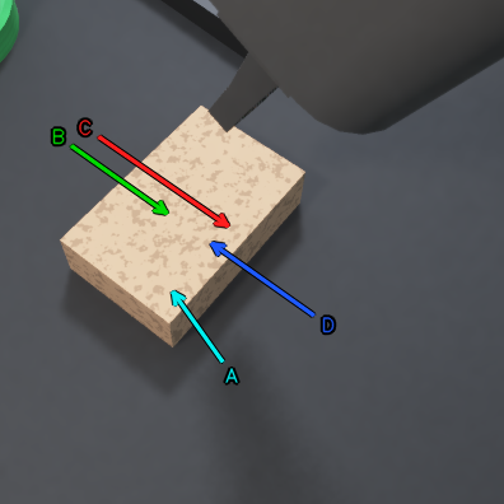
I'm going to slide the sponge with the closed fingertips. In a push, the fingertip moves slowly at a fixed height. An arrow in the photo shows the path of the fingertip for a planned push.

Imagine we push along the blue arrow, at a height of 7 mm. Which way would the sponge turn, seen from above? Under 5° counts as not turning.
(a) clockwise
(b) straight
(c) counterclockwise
b
